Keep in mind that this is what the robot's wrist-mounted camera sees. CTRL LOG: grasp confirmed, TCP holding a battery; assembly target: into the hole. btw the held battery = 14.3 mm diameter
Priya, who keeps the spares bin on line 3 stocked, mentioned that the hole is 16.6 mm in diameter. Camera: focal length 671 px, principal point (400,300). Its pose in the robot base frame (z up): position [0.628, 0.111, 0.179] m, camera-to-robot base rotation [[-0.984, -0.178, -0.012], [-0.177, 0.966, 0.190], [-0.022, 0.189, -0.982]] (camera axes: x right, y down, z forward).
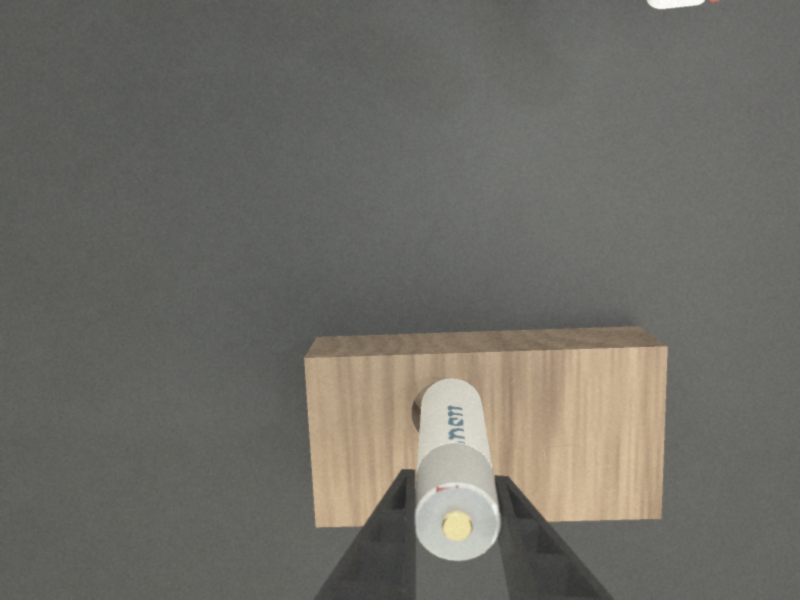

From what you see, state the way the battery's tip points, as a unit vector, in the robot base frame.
[-0.03, -0.05, -1.00]
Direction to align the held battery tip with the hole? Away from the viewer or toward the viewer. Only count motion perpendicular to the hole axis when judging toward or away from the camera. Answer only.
away
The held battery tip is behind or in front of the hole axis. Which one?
in front
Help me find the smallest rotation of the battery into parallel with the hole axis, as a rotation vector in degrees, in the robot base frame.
[3, -2, 0]
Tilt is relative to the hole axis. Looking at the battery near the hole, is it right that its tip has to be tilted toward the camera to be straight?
No
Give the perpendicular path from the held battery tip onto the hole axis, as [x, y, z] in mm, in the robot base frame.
[0.5, 4.2, 0.0]
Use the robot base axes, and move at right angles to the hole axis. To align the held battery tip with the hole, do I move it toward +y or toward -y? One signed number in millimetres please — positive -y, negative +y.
-4
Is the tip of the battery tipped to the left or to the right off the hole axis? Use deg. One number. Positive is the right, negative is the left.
2
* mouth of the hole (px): (444,412)
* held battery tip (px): (451,406)
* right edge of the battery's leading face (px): (481,403)
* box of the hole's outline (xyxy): [411, 381, 478, 444]
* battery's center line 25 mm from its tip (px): (453,454)
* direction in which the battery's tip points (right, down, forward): [0.06, -0.23, 0.97]
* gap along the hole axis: 7 mm
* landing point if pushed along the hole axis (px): (450,397)
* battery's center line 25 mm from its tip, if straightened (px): (458,449)
